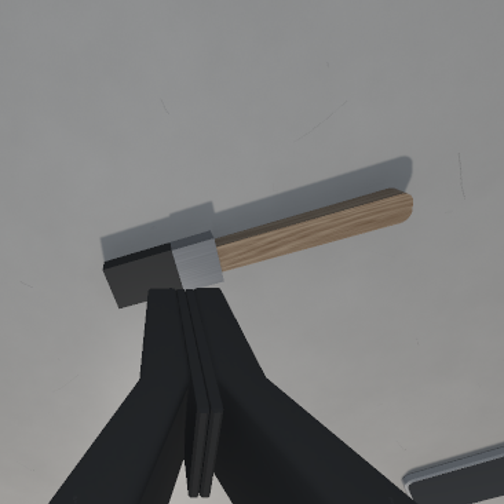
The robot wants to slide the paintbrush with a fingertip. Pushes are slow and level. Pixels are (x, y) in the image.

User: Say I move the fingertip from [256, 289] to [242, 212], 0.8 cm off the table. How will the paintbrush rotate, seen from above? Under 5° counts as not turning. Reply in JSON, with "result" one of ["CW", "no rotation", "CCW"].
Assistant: {"result": "CCW"}

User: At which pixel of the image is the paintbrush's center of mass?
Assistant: [230, 252]

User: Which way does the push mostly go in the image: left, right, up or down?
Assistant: up
